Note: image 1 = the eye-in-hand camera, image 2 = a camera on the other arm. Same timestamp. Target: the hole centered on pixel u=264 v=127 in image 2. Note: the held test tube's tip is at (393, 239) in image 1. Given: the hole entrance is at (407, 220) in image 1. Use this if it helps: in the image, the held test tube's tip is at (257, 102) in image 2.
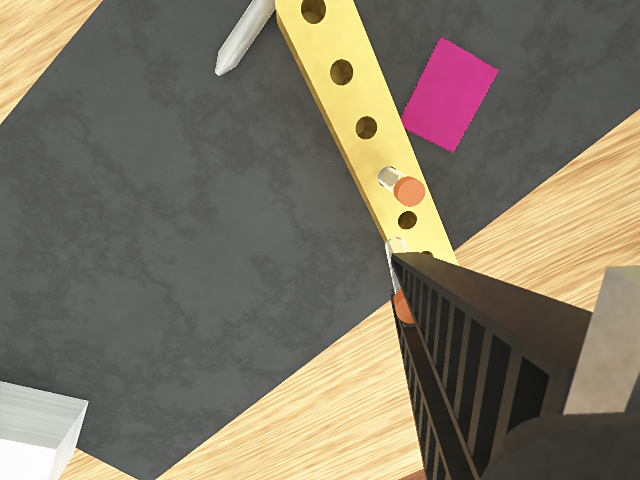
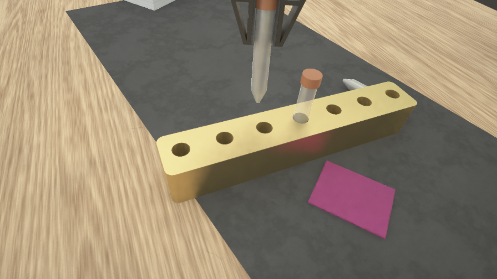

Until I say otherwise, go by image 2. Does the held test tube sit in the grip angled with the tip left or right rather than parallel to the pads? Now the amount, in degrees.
right, 1 deg
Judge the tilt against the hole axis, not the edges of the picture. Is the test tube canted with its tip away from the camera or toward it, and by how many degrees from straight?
Tip toward the camera, 11°
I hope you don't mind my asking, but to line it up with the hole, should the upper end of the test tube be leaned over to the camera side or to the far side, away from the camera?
Camera side
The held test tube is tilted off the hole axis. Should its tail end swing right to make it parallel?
yes
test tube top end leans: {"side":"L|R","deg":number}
{"side":"L","deg":2}
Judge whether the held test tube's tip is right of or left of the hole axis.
left
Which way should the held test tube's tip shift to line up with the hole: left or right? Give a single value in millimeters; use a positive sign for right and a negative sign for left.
+6.3
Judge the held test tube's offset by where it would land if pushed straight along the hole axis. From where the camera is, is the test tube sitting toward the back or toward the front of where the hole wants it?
back
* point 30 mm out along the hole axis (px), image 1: (429, 241)
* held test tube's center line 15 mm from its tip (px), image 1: (396, 251)
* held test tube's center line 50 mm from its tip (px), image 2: (264, 18)
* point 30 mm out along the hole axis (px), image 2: (270, 89)
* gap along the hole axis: 11.3 mm
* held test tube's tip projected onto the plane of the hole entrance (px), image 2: (256, 115)
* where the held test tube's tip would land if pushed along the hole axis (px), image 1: (387, 231)
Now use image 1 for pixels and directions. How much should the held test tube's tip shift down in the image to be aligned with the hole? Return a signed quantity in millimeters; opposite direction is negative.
-5.9
